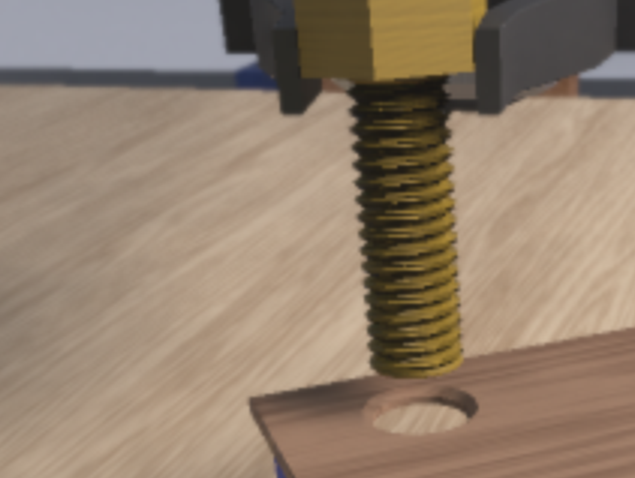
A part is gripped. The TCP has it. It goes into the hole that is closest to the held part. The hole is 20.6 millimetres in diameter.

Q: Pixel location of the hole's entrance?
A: [420, 408]
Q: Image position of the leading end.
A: [416, 364]
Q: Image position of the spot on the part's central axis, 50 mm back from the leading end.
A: [399, 105]
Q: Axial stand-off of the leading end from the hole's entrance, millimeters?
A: 11 mm
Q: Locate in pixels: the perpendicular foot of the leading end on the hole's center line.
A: [417, 361]
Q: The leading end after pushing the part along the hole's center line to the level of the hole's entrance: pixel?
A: [419, 411]
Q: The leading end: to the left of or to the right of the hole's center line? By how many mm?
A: 0 mm
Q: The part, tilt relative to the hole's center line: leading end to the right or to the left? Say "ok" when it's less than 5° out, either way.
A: ok
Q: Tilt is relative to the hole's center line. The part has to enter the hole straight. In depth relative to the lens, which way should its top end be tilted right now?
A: Toward the lens
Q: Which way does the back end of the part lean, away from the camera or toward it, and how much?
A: Away from the camera, 4 degrees.
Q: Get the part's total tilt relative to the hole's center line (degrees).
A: 4°
